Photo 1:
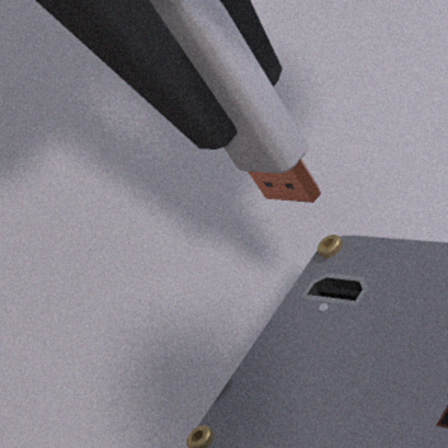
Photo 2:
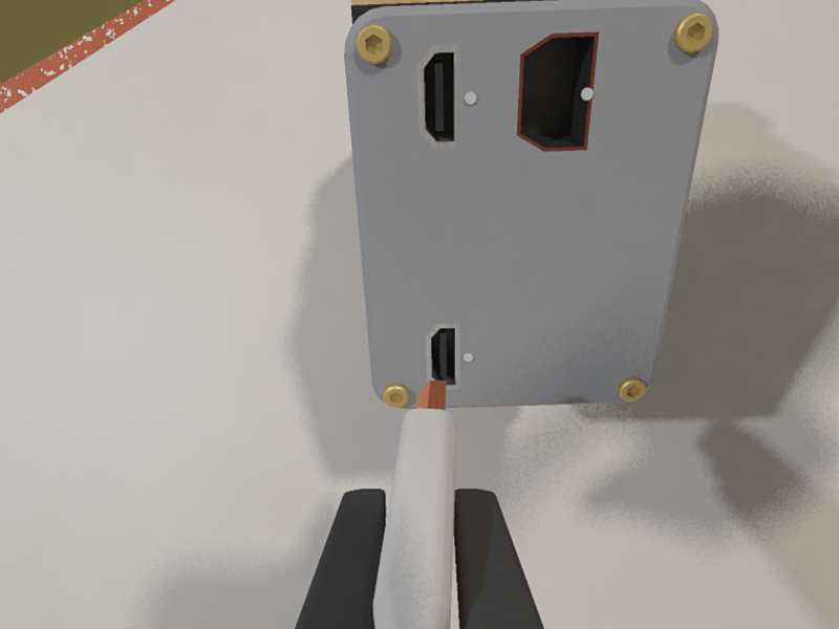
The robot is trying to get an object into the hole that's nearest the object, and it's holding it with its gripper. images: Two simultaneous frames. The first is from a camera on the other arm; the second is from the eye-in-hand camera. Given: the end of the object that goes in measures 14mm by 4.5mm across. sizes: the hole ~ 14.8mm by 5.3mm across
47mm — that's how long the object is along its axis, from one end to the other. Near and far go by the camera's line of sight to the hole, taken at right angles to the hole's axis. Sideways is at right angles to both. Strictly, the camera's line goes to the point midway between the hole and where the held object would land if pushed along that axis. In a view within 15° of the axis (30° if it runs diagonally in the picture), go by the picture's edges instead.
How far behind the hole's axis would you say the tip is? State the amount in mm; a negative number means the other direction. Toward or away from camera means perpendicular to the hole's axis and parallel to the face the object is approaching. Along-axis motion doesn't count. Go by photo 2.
-5.6
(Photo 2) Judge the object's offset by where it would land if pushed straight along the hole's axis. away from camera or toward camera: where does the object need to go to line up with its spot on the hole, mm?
away from camera, 5.6 mm
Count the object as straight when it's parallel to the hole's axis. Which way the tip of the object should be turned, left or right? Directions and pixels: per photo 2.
It should be turned to the left.
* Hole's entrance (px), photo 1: (336,288)
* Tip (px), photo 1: (296,194)
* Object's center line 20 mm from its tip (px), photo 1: (244,113)
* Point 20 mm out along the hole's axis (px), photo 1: (287,225)
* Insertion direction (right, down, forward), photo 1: [0.48, 0.61, 0.63]
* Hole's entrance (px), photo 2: (443,357)
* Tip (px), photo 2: (432,413)
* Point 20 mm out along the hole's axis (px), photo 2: (447,414)
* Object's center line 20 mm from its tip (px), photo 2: (424,499)
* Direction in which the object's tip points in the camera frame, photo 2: [0.08, -0.47, 0.88]
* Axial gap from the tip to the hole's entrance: 26.5 mm
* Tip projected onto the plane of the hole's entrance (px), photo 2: (430,336)
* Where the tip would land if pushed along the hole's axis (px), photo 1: (361,281)
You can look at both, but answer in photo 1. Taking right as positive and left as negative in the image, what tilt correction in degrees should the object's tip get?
4°
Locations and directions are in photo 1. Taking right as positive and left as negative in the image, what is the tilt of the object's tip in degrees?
-4°
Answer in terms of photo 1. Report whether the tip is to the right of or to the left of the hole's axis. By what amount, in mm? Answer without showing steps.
5.2 mm right
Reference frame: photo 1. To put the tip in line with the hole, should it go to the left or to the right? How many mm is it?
5.2 mm left
